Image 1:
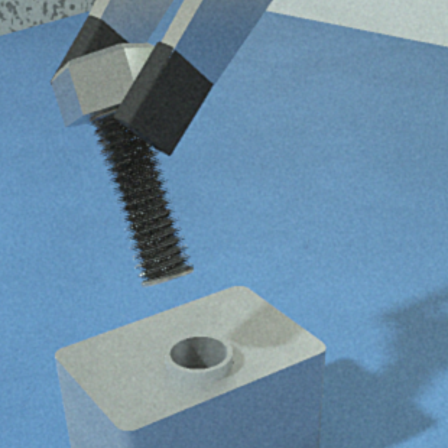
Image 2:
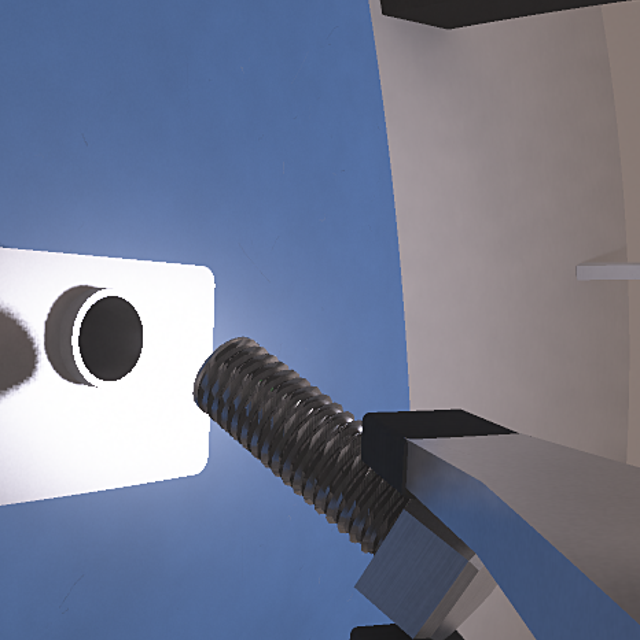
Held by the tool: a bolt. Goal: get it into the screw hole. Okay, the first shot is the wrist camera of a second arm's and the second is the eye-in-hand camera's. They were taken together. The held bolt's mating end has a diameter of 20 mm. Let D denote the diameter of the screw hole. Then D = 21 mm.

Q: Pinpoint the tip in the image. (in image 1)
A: (168, 279)
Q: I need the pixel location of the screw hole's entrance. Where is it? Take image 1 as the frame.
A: (198, 352)
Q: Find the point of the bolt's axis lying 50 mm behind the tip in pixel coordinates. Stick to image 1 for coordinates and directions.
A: (123, 131)
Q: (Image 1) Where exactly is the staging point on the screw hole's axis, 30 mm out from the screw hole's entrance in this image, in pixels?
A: (195, 279)
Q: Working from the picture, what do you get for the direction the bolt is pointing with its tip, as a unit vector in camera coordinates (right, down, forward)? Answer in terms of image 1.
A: [0.29, 0.93, 0.24]
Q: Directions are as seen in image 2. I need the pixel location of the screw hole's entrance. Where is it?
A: (112, 338)
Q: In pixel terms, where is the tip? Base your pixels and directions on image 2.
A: (224, 372)
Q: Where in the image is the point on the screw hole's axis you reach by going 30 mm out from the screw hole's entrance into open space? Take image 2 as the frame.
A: (204, 345)
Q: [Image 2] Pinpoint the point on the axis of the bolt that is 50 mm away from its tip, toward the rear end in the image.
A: (393, 510)
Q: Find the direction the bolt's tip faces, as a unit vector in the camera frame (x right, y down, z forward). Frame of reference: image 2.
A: [-0.60, -0.47, 0.65]
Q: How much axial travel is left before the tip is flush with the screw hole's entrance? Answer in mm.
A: 30 mm
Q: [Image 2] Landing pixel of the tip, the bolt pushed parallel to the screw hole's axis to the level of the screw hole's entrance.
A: (133, 362)
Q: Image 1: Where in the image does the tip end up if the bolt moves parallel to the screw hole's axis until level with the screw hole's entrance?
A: (173, 351)
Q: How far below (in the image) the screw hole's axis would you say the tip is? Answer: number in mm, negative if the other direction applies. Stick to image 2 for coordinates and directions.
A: 5
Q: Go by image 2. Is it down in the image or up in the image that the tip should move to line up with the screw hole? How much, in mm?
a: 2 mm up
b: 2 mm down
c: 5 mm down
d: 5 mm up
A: d
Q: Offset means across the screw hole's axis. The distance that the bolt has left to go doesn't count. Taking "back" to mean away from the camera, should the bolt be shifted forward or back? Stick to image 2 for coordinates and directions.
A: forward
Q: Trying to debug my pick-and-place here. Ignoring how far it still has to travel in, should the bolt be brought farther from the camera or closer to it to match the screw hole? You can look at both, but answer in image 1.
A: Closer
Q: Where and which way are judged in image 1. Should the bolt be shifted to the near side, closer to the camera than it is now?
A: Yes
